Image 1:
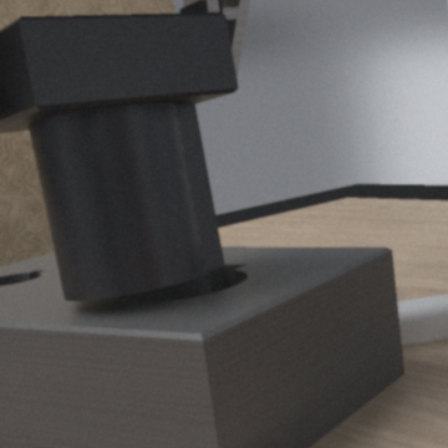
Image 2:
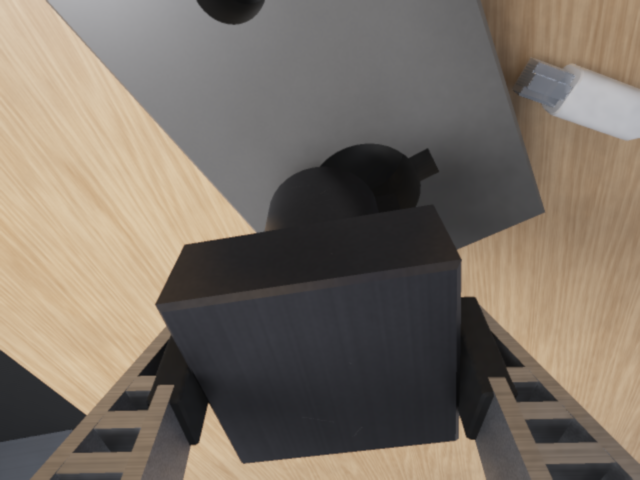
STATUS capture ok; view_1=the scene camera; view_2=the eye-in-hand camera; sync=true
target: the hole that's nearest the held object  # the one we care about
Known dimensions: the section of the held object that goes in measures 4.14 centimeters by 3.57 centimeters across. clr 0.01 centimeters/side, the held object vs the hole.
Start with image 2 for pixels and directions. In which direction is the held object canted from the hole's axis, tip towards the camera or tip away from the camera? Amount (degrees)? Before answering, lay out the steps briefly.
Tip at (323, 217)
50 mm back along its center line: (327, 331)
If it were straight, that would be at (329, 346)
The difference has a component of 13.7 px towards the camera
At about 2.8 px/mm, that's 13.7 / 2.8 = 4.9 mm
Its rear end leans asin(4.9 / 50) = 6° that way, so its tip points away from the camera
Final answer: away, 6°

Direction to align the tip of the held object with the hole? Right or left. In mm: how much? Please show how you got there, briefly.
Tip at (323, 217), hole at (364, 195)
Gap along the axis ≈ 3.6 mm
Pushed straight in, it lands at (323, 211)
Its miss has a component of 43.2 px left
Scale that way ≈ 3.06 px/mm
Offset = 43.2 / 3.06 = 14.1 mm
Final answer: right, 14.1 mm

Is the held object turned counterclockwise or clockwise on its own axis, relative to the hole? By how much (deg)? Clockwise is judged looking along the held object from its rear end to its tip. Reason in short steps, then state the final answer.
Across its tip, its midline runs from (261, 227) to (387, 207)
Matched to the hole, that would run from (271, 245) to (380, 187)
So it's rolled about 21° clockwise
Final answer: clockwise, 21°

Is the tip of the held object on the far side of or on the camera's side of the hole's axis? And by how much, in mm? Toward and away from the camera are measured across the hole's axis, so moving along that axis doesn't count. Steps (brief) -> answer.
Image 2: tip at (323, 217), hole at (364, 195)
Image 1: tip at (137, 285), hole at (181, 284)
Let g be the gap along the axis, d the offset away from image 2's camera, and s the offset to the right in image 2
s ≈ -14.1 mm
In image 2 it looks 4.5 mm out along the axis: 0.55 g + 0.83 d + 0.08 s = 4.5
In image 1 it looks 1.6 mm out along the axis: 0.98 g - 0.19 d + 0.08 s = 1.6
Solving: g = 3.6 mm, d = 4.4 mm
Final answer: far side, 4.4 mm
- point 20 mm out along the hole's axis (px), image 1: (170, 212)
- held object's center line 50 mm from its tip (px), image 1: (98, 91)
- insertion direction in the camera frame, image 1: [0.10, 0.98, 0.19]
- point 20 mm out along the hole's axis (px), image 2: (372, 233)
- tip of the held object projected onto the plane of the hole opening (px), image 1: (139, 298)

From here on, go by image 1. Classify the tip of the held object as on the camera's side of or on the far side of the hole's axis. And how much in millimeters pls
camera's side, 9.4 mm

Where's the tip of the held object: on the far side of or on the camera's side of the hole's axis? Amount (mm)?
camera's side, 9.4 mm
